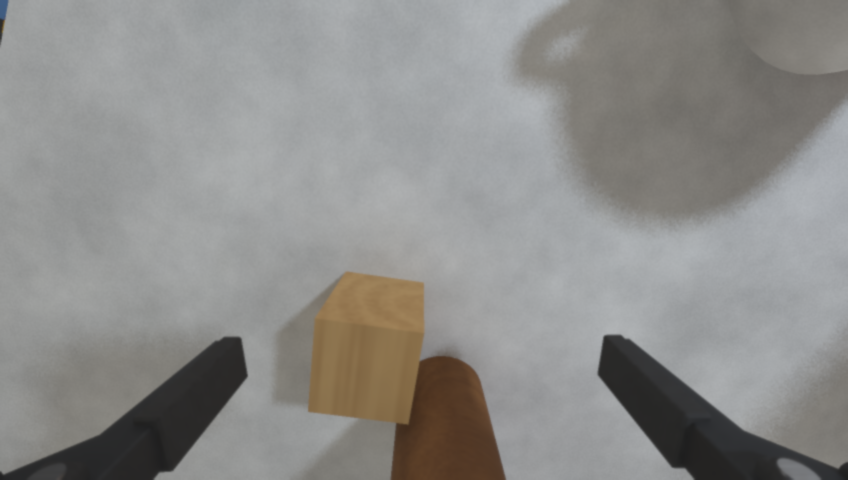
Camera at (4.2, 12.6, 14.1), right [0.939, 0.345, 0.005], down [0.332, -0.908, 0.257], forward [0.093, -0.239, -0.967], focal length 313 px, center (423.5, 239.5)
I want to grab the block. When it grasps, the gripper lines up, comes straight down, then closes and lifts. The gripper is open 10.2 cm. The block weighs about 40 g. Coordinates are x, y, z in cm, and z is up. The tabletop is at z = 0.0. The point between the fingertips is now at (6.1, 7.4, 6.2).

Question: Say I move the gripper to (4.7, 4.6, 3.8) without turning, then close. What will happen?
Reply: It's held firmly, and lifts cleanly.

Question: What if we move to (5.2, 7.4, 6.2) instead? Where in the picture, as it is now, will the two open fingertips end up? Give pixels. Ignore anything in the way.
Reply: (216, 347) and (573, 346)

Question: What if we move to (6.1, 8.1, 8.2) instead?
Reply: (204, 383) and (664, 380)
